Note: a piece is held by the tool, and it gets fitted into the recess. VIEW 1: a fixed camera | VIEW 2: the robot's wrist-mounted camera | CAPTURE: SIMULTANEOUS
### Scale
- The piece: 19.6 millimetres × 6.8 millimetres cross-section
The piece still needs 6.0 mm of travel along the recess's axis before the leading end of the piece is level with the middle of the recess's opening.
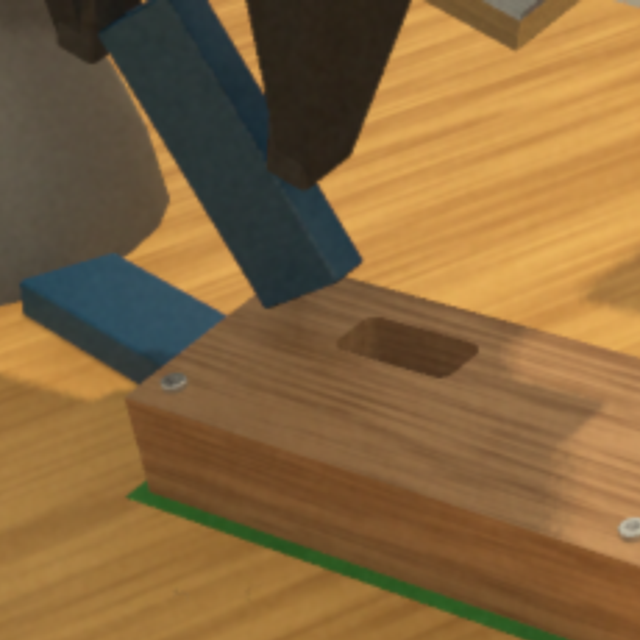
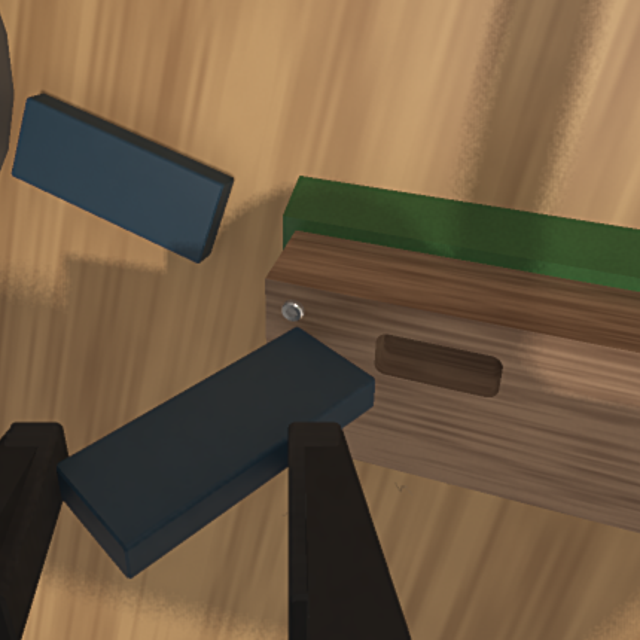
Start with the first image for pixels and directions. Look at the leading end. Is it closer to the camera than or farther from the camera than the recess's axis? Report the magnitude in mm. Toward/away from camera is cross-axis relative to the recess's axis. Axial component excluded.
13 mm farther

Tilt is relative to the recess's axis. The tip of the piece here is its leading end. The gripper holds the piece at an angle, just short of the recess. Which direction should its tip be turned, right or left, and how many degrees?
Left, 19 degrees

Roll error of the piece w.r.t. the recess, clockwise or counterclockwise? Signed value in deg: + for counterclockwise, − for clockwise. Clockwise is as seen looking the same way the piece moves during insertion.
0

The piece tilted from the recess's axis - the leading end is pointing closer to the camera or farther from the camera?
Closer

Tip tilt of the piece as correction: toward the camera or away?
As correction, the tip should be tilted 22° away from the camera.
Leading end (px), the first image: [314, 286]
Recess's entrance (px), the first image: [406, 346]
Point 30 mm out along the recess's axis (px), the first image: [370, 170]
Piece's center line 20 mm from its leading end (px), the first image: [245, 172]
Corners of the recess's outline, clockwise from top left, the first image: [329, 346], [369, 314], [485, 346], [444, 380]
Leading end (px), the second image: [334, 364]
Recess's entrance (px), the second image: [436, 365]
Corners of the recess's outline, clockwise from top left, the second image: [376, 331], [504, 358], [497, 400], [373, 372]
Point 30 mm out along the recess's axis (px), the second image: [401, 496]
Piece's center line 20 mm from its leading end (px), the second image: [247, 419]
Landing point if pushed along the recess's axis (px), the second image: [343, 343]
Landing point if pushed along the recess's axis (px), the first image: [322, 320]

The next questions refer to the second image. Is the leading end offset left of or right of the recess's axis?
Left

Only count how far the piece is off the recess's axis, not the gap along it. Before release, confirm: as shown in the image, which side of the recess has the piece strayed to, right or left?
Left
